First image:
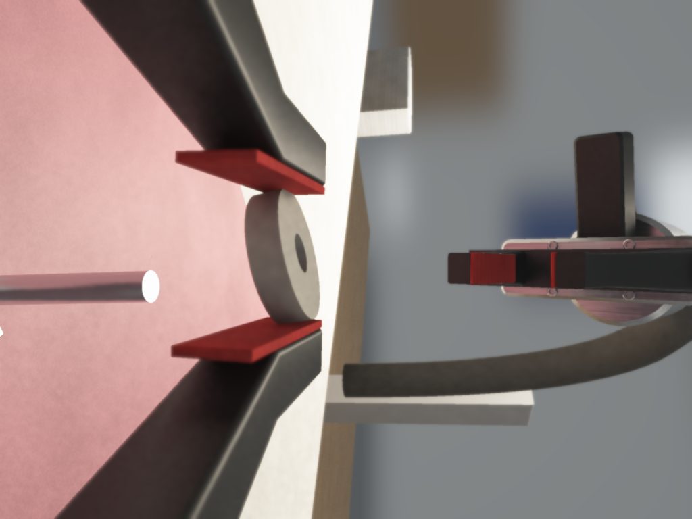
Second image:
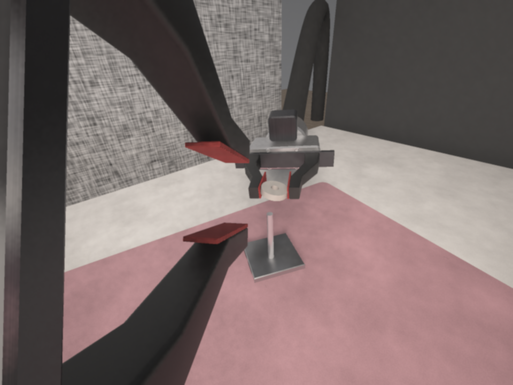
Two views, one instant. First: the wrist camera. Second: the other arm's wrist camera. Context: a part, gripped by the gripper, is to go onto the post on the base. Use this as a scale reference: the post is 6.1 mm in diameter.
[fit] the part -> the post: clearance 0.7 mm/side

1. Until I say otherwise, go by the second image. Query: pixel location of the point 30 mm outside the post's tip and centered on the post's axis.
(268, 187)
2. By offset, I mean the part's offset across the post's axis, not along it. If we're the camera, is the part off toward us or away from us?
toward us
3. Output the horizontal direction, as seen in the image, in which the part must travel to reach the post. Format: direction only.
left
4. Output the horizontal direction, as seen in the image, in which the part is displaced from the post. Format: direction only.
right
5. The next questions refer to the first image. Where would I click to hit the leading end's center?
(269, 259)
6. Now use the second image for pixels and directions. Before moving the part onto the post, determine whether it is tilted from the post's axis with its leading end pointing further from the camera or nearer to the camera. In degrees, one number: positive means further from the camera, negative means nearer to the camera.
2
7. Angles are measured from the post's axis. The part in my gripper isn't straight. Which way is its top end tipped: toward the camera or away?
Toward the camera.
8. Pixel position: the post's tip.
(269, 213)
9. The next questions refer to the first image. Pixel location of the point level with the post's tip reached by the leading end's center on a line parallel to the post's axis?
(150, 263)
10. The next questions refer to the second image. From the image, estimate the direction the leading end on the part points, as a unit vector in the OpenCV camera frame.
[-0.13, 0.82, 0.55]
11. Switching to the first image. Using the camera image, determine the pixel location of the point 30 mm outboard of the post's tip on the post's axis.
(302, 282)
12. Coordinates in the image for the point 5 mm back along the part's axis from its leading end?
(295, 254)
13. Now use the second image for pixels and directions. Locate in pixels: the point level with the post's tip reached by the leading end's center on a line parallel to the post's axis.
(274, 214)
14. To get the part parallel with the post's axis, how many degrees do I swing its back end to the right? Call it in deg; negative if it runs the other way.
-10
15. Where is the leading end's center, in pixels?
(273, 193)
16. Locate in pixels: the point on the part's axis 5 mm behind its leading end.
(274, 188)
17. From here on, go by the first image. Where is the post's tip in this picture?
(151, 286)
